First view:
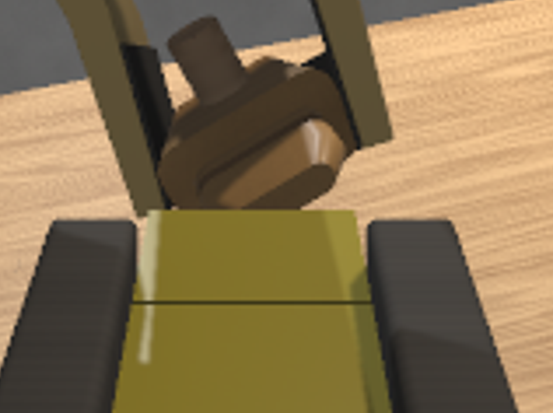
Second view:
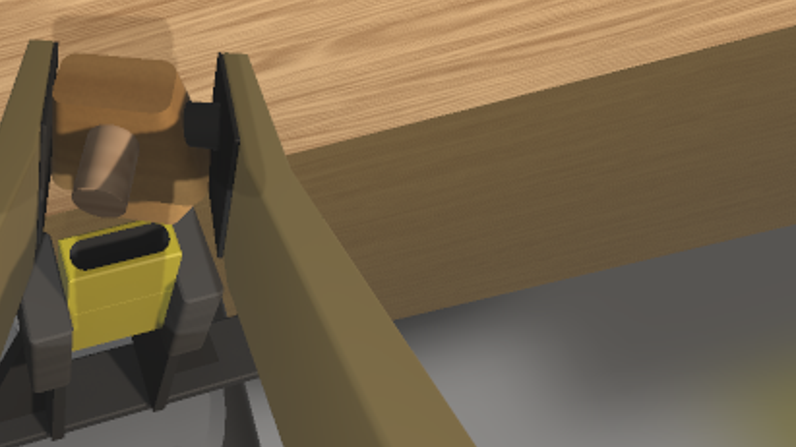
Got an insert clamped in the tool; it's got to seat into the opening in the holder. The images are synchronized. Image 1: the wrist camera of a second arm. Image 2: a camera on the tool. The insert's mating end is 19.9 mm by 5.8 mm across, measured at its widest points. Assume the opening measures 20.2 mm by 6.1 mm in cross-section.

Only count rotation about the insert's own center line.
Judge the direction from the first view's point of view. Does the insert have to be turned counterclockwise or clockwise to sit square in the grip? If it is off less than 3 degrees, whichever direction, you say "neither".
clockwise
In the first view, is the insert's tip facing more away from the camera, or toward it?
toward
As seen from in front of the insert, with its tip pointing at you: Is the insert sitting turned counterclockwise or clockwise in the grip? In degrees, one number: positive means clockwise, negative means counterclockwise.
-10
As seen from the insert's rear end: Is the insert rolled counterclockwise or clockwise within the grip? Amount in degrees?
10 degrees clockwise
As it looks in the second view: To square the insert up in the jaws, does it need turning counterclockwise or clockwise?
counterclockwise
